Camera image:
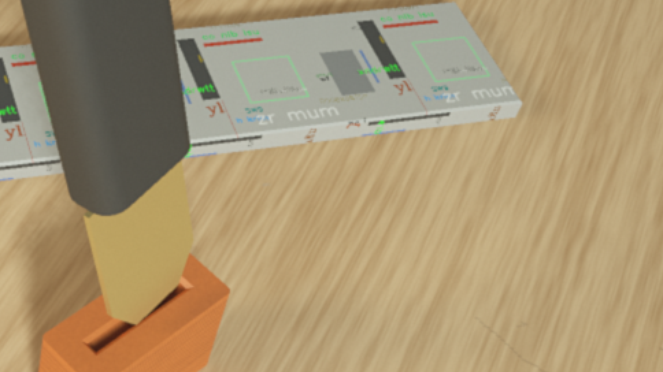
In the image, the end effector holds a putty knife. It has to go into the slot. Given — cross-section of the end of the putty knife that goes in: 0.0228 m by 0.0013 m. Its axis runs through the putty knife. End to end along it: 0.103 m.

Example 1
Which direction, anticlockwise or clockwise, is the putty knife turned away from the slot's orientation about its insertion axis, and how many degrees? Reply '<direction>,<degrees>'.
anticlockwise,5
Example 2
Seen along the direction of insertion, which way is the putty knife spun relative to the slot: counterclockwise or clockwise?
It's spun counterclockwise.
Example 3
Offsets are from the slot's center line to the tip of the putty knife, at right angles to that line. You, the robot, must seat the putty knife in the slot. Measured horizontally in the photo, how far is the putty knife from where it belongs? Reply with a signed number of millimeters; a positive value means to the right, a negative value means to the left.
+2.9 mm
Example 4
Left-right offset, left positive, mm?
-2.9 mm
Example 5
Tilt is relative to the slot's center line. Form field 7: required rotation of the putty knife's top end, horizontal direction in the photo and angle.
Right, 15°
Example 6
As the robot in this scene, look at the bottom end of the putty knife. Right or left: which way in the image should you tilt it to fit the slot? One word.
left
